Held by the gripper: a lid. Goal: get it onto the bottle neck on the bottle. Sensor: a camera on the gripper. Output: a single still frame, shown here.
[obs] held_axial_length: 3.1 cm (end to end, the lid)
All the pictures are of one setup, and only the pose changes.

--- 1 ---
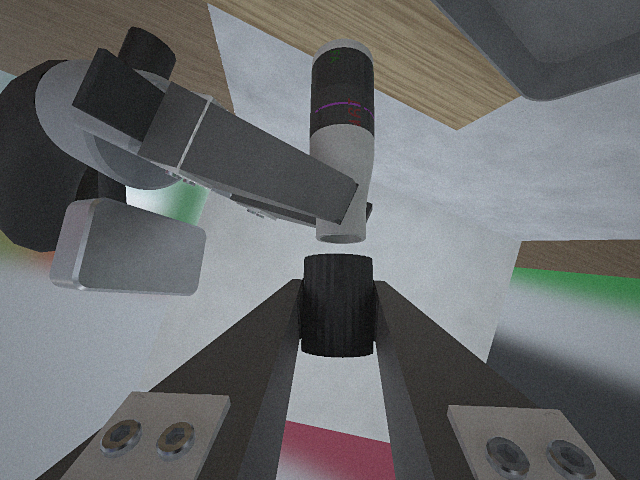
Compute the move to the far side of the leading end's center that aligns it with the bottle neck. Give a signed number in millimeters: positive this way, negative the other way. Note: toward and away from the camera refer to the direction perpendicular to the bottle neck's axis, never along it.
4.8

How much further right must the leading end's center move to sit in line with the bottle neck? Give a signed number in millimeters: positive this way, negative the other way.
0.8

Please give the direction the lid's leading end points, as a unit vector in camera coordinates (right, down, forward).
[0.02, -0.98, 0.19]

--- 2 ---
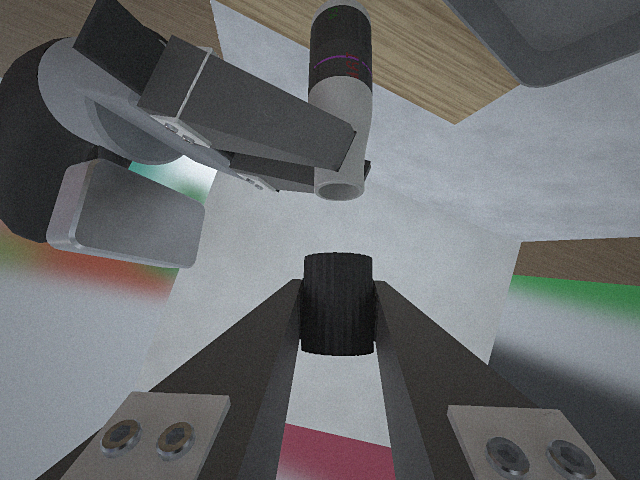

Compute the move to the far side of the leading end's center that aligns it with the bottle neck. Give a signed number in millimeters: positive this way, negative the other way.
0.0

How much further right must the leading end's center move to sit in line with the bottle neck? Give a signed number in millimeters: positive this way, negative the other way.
0.0

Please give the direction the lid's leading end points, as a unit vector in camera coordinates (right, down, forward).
[0.02, -0.98, 0.22]

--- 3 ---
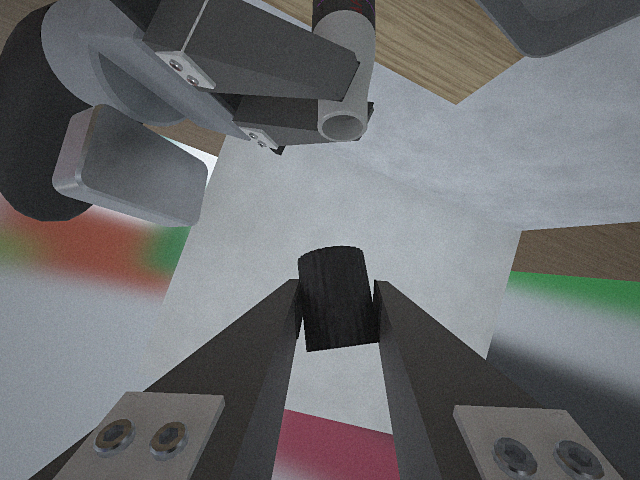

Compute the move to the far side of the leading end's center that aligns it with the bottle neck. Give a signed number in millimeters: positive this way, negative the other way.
-5.8

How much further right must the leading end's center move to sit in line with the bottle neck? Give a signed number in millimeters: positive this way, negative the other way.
3.9

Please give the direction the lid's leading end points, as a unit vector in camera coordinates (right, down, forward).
[-0.13, -0.93, 0.35]

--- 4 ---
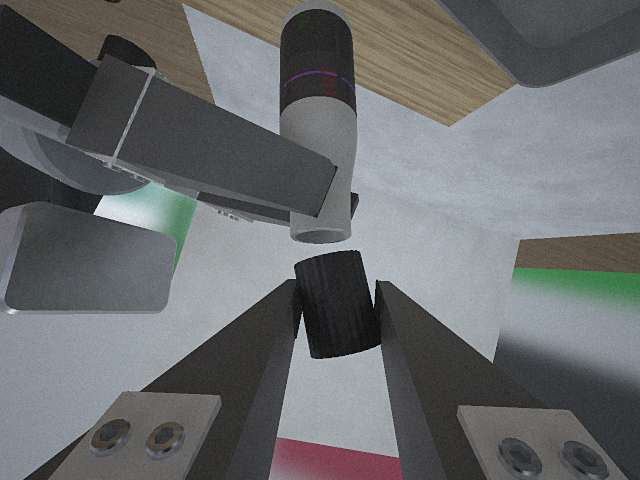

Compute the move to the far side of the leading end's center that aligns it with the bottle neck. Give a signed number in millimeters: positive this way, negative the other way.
-15.0

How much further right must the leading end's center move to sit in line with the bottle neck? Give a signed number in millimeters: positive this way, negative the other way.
-1.9

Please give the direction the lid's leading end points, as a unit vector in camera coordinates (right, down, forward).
[-0.20, -0.95, 0.22]

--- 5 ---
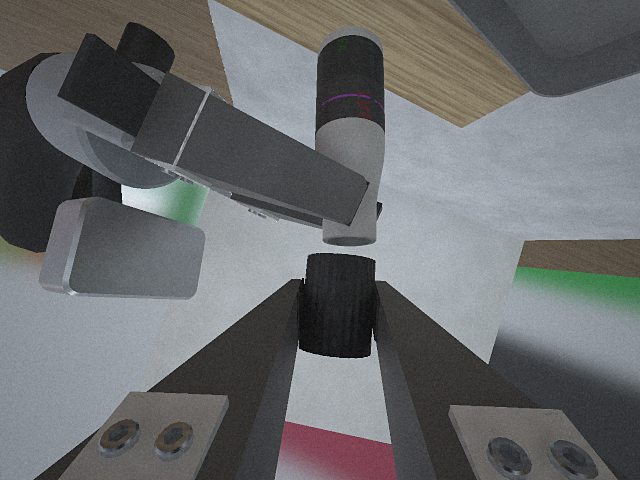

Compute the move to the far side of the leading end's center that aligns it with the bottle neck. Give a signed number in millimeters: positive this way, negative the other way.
-1.9

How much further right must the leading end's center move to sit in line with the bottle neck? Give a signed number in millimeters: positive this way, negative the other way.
2.8

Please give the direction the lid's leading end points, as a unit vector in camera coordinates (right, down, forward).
[0.09, -0.98, 0.19]

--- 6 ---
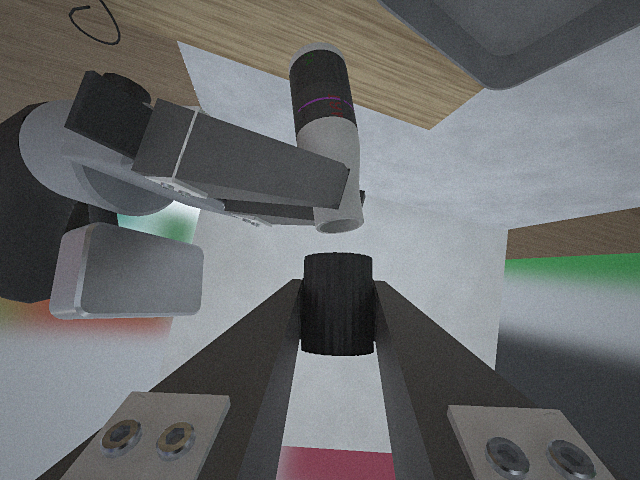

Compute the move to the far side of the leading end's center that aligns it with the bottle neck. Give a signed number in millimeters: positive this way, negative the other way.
5.2

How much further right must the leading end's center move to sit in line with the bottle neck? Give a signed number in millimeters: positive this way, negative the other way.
2.3

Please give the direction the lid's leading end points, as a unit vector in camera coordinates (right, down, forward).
[0.02, -0.98, 0.22]

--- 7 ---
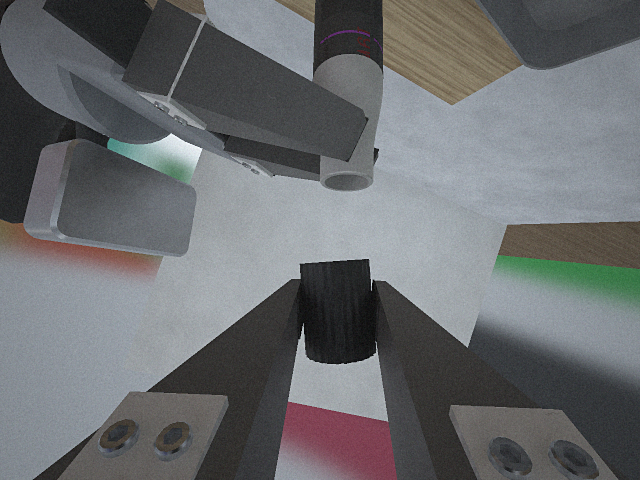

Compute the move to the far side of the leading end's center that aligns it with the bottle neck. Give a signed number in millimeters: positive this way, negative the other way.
-2.1

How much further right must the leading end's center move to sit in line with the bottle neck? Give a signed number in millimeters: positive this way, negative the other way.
3.9

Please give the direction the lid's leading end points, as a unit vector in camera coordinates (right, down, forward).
[-0.07, -1.00, 0.06]

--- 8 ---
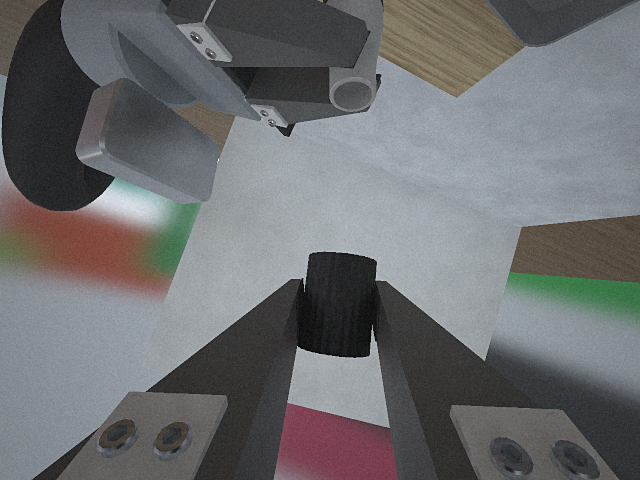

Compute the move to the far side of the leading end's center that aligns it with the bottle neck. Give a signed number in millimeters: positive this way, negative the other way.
-0.6

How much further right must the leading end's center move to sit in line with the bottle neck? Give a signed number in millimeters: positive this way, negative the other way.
3.5

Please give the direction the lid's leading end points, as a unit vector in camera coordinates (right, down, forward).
[0.12, -0.97, 0.21]
